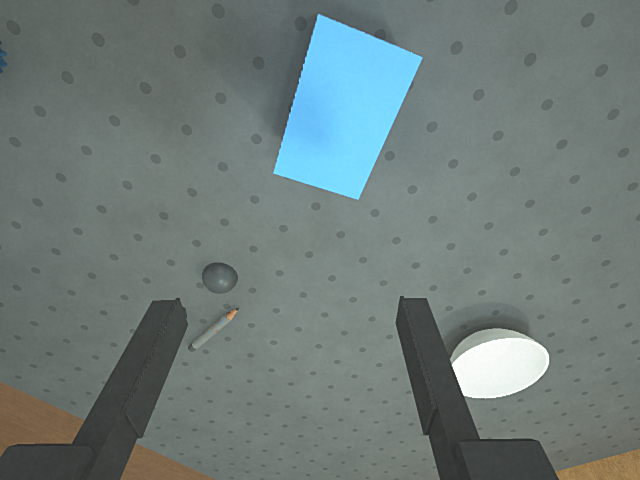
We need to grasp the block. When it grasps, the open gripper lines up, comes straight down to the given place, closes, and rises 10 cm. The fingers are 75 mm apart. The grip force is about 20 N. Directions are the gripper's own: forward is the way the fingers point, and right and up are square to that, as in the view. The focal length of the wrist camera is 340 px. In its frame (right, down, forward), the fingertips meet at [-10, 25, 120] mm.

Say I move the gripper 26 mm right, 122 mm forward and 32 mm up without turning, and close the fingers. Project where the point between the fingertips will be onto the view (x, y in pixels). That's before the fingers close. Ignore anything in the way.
[344, 121]

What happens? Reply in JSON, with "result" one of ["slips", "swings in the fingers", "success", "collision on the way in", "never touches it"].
{"result": "never touches it"}
